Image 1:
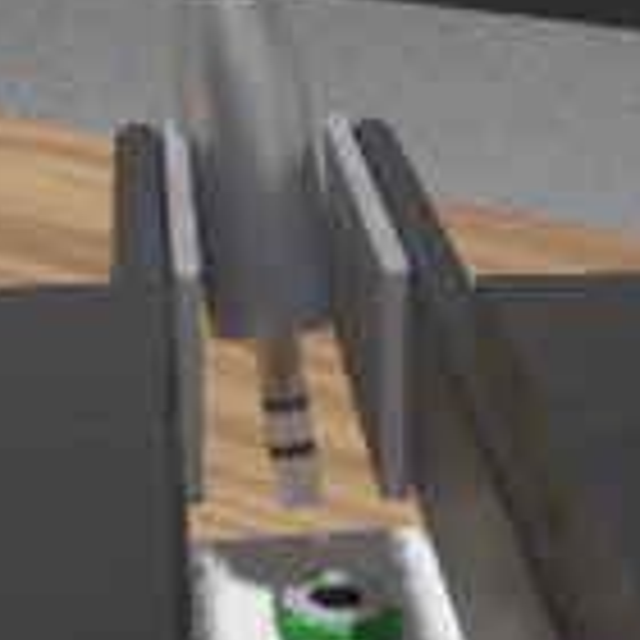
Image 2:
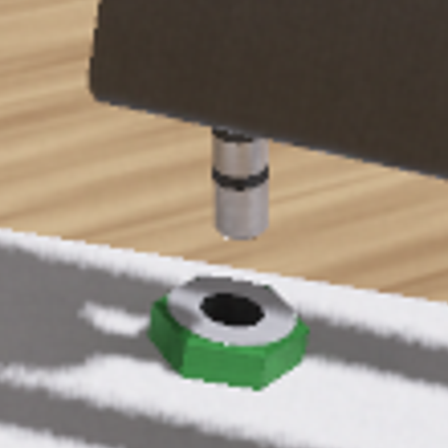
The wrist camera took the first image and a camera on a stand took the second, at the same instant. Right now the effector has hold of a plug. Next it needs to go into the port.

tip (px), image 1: (300, 506)
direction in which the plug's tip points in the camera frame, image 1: [0.15, 0.99, 0.05]
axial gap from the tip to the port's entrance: 0.76 cm
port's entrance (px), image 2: (231, 310)
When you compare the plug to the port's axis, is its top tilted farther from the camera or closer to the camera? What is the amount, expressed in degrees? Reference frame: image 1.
farther, 8.0°
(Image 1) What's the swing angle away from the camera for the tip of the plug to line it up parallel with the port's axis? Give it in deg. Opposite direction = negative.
+8.0
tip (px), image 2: (241, 229)
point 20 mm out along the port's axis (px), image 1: (335, 350)
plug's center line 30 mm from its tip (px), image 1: (243, 117)
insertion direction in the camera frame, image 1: [0.02, 0.98, 0.20]
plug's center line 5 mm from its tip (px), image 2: (240, 164)
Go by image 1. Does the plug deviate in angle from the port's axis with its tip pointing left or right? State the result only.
right
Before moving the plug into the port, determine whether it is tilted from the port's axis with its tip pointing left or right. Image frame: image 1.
right
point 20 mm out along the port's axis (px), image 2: (280, 37)
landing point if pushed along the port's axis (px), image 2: (223, 330)
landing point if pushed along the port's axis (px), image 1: (300, 598)
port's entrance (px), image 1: (336, 597)
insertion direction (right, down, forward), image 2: [-0.12, 0.86, 0.50]
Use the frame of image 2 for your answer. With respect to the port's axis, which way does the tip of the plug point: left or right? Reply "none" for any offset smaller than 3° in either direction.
right
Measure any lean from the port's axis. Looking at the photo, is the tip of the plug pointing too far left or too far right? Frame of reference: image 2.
It's pointing too far right.
